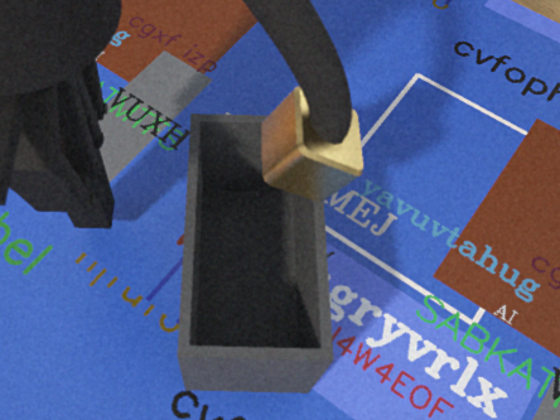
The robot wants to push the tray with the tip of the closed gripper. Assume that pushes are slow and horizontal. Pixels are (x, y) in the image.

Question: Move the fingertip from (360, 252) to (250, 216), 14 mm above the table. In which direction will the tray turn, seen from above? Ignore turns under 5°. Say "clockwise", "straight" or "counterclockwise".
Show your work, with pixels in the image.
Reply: In the image, it goes mostly left.
The center of mass is at (250, 260). Projected to the push's height, it's at (248, 269).
The push's line passes above the center of mass.
Pushing left, above the center of mass, turns it counterclockwise.
Answer: counterclockwise
